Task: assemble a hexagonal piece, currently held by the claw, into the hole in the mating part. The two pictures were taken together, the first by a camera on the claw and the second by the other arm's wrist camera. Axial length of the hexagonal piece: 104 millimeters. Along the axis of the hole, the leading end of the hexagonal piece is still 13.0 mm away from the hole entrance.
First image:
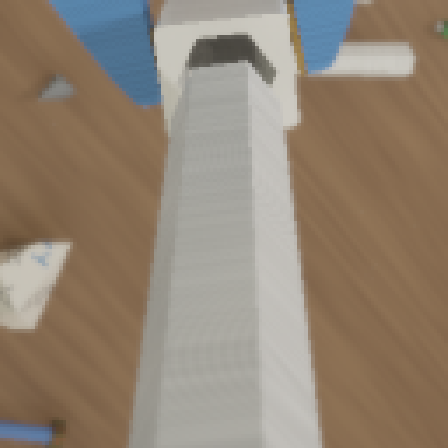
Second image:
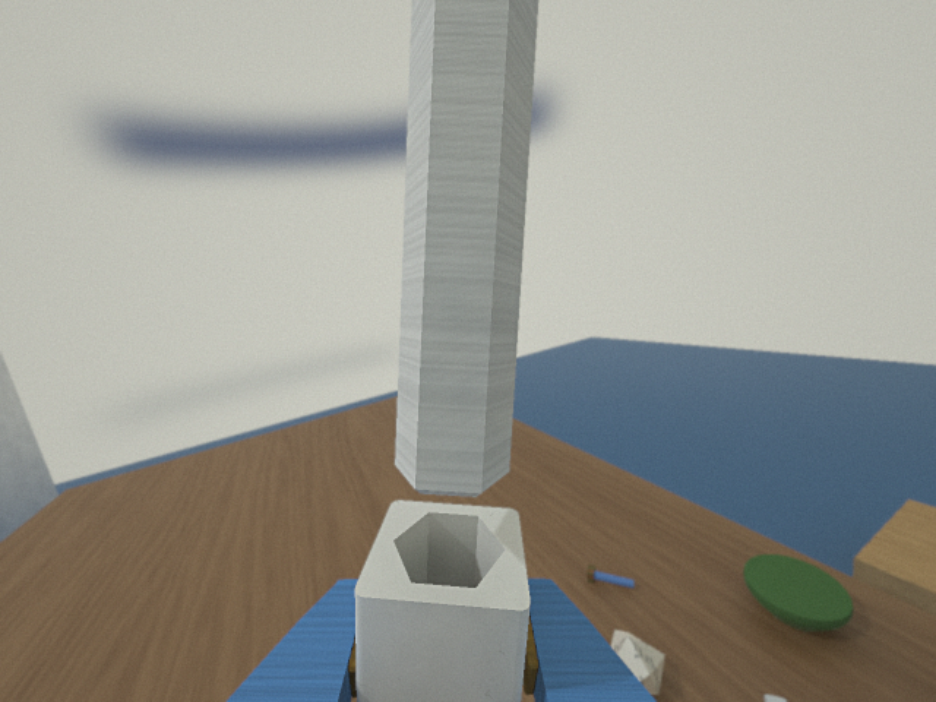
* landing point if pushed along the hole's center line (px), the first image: (228, 79)
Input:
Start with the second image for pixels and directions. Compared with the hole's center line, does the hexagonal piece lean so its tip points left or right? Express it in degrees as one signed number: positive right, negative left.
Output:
0
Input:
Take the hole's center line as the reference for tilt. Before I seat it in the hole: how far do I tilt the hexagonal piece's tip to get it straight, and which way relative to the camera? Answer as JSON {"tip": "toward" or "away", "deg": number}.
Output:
{"tip": "away", "deg": 7}
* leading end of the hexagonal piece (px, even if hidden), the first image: (226, 103)
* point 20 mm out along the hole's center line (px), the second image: (453, 437)
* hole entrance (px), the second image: (449, 545)
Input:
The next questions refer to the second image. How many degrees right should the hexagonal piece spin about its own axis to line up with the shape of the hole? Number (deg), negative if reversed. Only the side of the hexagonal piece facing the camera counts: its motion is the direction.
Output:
-1
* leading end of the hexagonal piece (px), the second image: (451, 475)
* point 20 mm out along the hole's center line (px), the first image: (225, 116)
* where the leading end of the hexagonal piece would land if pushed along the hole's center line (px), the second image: (448, 543)
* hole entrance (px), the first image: (227, 77)
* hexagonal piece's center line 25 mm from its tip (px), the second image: (459, 325)
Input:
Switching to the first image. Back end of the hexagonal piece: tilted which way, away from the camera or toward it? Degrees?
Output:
Away from the camera, 7°
